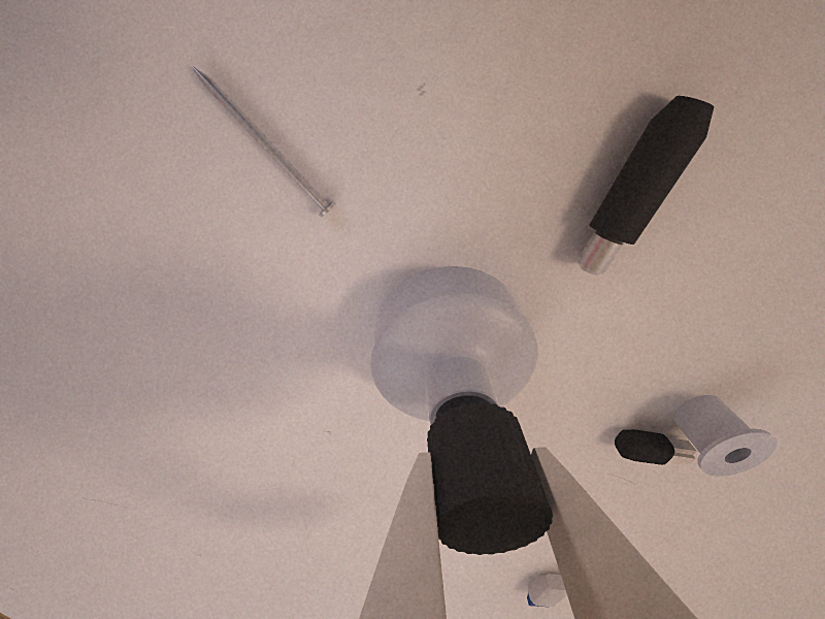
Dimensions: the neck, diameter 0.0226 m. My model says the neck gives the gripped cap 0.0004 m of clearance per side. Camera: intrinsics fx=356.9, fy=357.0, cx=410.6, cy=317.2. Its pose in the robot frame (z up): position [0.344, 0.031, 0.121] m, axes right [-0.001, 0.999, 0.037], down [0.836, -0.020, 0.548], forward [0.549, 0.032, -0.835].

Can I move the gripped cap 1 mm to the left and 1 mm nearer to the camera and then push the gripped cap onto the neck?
Yes. It's already straight, so go ahead.
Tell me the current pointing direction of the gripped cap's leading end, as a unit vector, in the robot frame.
[0.00, 0.00, -1.00]
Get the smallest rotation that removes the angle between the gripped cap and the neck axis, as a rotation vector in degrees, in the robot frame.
[0, 0, 0]
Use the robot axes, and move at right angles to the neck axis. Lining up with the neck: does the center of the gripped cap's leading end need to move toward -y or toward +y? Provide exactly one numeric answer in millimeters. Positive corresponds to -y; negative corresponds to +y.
2
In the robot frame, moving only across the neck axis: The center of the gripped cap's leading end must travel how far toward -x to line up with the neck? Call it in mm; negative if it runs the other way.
1
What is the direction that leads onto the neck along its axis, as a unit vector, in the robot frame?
[0.00, 0.00, -1.00]
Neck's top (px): [464, 416]
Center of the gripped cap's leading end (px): [473, 435]
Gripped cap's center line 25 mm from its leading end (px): [492, 519]
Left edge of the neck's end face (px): [431, 422]
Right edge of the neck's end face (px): [498, 410]
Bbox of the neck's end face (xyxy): [430, 391, 498, 438]
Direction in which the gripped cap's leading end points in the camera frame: [-0.04, -0.55, 0.84]
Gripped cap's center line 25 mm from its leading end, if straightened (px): [492, 519]
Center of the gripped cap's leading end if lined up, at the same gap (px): [468, 433]
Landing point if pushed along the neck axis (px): [469, 418]
